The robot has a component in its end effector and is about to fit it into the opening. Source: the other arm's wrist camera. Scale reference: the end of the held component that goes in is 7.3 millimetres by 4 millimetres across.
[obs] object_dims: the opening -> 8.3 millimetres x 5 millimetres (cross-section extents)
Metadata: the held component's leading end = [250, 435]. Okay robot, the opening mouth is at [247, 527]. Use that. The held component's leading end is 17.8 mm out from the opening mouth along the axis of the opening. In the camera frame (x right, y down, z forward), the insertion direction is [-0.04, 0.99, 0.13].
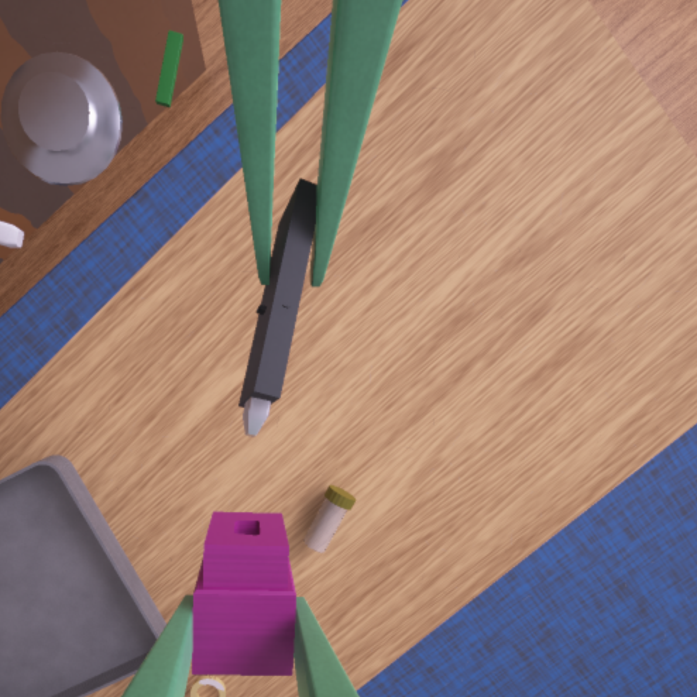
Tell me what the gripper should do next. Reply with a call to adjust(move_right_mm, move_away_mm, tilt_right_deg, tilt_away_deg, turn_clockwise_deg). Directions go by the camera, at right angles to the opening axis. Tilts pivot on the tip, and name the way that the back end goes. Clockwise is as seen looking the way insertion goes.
adjust(-0.1, -2.4, -10, -18, 11)

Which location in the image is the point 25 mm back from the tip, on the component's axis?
[275, 318]

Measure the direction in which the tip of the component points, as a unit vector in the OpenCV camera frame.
[-0.20, 0.96, -0.18]

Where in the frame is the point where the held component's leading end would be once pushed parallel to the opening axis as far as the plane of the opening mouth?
[247, 522]

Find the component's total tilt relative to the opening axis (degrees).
20
